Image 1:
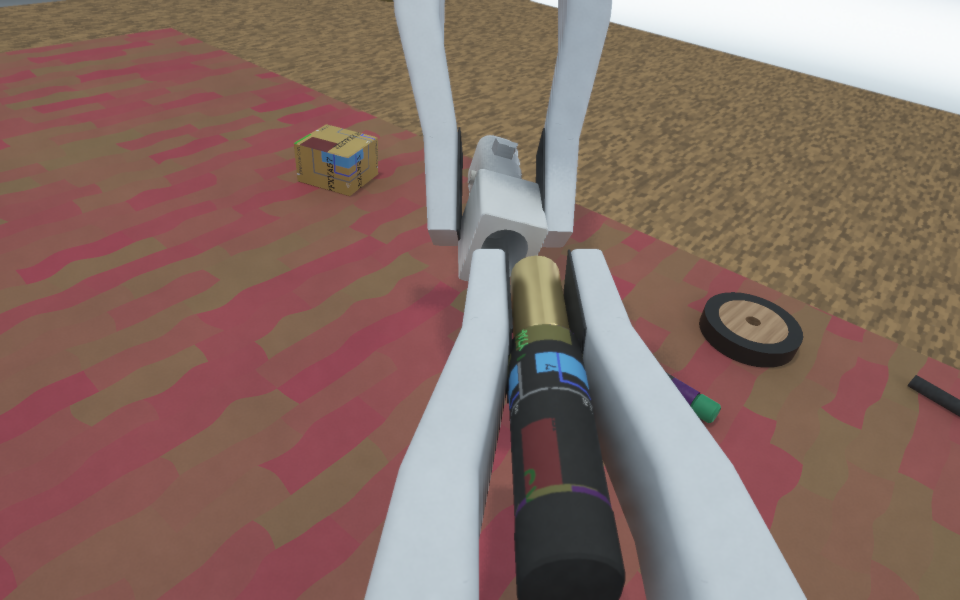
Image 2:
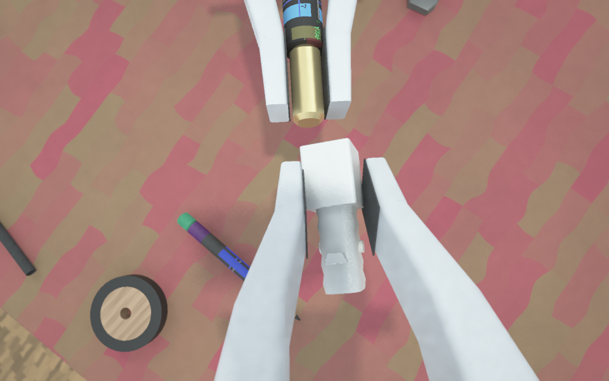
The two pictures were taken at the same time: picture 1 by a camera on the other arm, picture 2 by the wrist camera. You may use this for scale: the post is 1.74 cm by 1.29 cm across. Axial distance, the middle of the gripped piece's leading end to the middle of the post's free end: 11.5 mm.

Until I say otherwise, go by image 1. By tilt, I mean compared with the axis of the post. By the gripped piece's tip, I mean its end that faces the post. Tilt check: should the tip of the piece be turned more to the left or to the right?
left

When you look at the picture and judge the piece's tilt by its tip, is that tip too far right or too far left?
The tip is too far right.

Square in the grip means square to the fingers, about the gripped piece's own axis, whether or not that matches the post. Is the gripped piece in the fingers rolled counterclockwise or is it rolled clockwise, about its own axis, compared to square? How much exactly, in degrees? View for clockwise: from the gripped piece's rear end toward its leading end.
17 deg counterclockwise
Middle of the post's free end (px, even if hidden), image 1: (534, 278)
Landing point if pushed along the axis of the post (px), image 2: (328, 122)

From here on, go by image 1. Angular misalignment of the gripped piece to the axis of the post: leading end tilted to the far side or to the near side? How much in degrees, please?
3 deg to the far side

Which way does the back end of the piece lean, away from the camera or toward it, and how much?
Toward the camera, 3 degrees.
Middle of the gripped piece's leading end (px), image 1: (502, 255)
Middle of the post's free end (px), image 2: (308, 123)
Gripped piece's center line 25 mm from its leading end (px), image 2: (337, 209)

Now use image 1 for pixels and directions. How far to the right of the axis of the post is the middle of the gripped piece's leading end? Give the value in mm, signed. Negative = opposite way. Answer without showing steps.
-8
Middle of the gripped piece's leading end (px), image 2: (330, 149)
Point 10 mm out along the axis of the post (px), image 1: (531, 257)
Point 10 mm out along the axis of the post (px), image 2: (310, 146)
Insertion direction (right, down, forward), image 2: [-0.06, -0.99, 0.11]

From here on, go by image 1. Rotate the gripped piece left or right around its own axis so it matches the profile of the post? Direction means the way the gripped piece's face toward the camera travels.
Left
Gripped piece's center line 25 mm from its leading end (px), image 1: (497, 208)
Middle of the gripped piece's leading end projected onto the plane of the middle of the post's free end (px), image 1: (503, 278)
